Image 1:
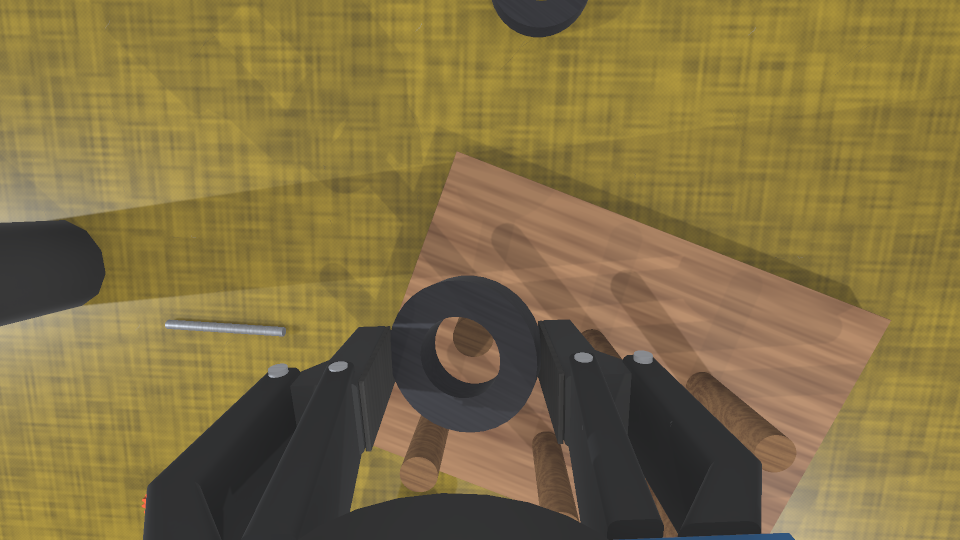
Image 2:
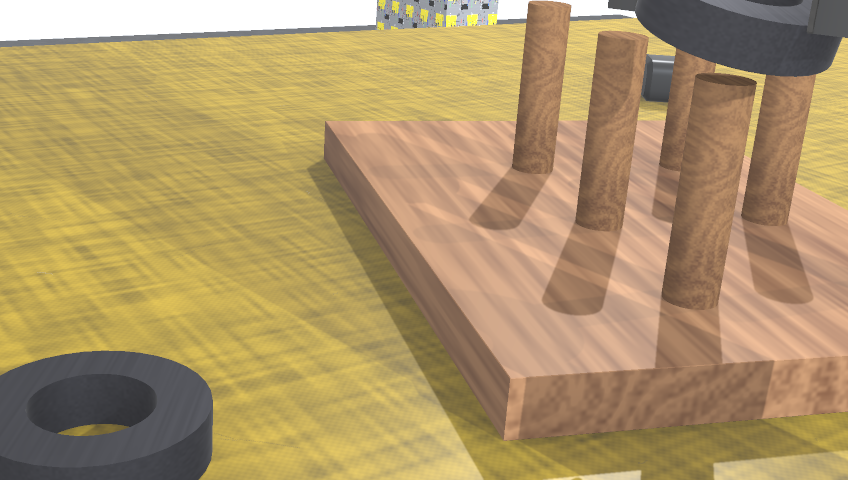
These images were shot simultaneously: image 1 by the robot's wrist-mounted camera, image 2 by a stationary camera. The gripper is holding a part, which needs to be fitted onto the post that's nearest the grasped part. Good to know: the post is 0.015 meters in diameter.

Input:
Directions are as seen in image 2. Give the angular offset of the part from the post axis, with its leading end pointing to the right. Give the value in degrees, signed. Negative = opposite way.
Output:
-9
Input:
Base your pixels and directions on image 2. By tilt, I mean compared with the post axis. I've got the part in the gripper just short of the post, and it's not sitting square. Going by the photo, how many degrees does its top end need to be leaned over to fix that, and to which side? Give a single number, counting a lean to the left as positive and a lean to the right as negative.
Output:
9°
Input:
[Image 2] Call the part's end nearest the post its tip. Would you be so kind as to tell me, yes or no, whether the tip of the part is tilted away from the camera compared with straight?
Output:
Yes
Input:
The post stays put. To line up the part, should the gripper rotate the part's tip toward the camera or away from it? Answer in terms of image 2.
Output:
Rotate the tip 9° toward the camera.
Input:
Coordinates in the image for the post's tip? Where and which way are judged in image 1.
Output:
(473,337)
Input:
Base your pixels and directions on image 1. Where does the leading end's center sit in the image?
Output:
(471,346)
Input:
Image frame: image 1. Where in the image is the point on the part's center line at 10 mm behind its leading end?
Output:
(461,355)
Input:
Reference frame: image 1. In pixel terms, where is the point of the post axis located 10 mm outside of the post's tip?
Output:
(471,346)
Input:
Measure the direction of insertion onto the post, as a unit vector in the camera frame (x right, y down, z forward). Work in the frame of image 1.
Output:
[0.05, -0.15, 0.99]
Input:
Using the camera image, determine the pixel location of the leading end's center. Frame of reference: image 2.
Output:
(732,34)
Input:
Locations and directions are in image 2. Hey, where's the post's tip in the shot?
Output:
(725,79)
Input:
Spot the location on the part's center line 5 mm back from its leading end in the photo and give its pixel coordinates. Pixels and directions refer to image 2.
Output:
(738,14)
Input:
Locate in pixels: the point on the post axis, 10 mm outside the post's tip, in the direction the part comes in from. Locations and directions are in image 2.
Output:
(732,39)
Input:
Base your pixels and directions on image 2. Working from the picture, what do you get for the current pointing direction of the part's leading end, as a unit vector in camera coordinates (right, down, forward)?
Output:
[-0.17, 0.84, 0.52]
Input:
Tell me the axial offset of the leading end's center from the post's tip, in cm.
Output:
1.12 cm
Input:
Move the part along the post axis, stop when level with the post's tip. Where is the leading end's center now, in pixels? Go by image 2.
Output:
(724,79)
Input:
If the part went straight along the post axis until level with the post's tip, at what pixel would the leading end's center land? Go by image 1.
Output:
(473,336)
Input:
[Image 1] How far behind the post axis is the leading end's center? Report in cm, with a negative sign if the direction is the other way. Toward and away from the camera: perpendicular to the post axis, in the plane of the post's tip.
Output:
-0.04
